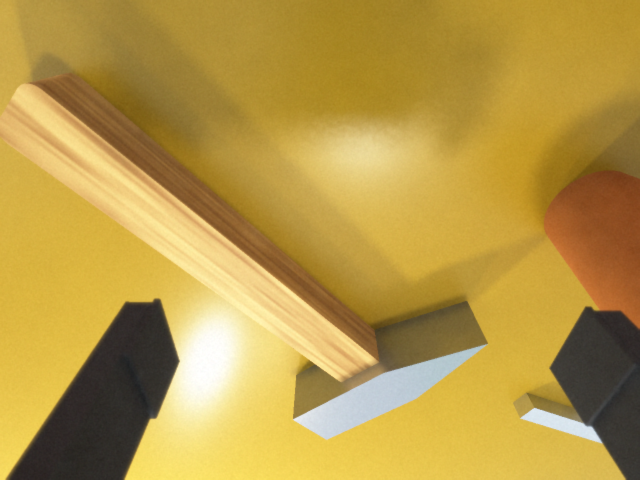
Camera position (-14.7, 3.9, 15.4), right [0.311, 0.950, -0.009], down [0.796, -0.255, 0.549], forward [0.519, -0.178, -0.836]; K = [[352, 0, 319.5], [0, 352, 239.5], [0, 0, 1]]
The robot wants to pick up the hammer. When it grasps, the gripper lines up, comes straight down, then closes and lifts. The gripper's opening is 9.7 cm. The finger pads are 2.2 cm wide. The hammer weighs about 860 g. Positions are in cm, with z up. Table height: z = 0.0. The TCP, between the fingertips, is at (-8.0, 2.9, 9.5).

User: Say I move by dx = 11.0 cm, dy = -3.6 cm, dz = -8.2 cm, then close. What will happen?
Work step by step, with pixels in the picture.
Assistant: Open fingertips: (262, 359) and (417, 362)
Their height above the table: 1.3 cm
Way in: a finger hits the hammer at (430, 377).
Answer: A finger hits the hammer on the way in.

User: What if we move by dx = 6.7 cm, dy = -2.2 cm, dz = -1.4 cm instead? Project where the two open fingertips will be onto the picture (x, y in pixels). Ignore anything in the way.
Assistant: (226, 431) and (475, 435)

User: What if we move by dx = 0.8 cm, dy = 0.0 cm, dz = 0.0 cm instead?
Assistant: (188, 352) and (563, 359)

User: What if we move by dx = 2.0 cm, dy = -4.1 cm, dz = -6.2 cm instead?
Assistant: (165, 272) and (383, 276)

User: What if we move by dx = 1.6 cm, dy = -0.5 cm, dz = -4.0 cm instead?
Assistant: (222, 278) and (485, 283)

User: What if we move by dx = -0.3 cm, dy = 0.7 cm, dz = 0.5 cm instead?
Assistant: (184, 333) and (612, 340)

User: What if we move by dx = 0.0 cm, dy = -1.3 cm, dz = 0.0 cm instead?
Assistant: (125, 342) and (508, 349)
